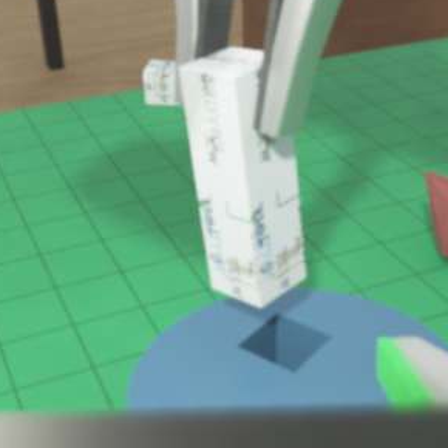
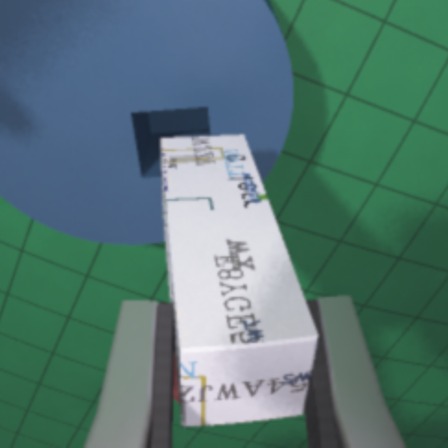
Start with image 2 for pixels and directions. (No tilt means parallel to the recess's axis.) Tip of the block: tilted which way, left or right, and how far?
7° to the left

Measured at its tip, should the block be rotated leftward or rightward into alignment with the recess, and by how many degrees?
Rightward, 7°

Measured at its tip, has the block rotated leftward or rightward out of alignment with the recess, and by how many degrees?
Leftward, 7°

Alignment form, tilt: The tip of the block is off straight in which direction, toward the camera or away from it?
The tip is off straight by 2° away from the camera.

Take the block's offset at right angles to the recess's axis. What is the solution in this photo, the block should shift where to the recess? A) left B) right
A

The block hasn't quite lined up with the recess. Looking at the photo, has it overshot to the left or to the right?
It has overshot to the right.

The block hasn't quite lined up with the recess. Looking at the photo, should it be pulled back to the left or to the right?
It should be pulled back to the left.

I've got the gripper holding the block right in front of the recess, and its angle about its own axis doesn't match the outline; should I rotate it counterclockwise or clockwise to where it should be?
Rotate it 6° counterclockwise.

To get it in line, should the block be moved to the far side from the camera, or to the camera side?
To the far side from the camera, 3.0 mm.
